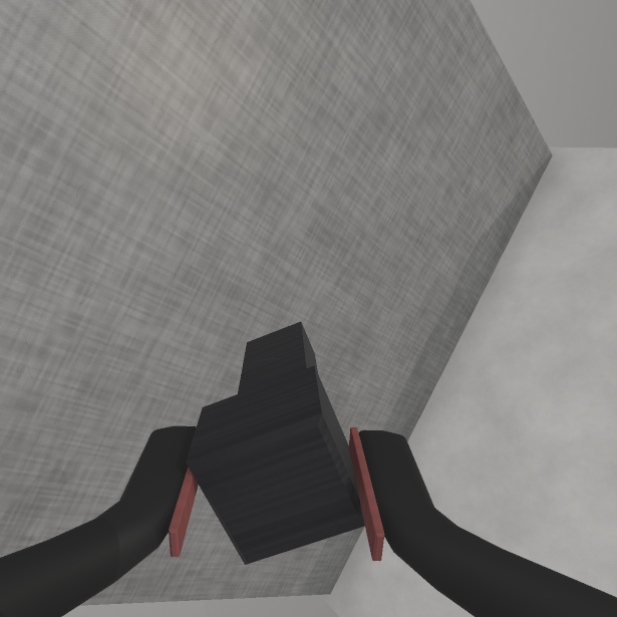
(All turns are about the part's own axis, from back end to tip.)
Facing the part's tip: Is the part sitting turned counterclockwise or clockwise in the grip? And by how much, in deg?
24° clockwise
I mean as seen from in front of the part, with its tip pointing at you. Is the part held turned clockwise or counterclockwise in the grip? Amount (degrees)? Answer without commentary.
24° clockwise
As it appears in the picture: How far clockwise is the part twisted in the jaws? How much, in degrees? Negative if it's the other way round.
-24
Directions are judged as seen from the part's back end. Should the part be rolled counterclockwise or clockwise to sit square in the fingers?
clockwise
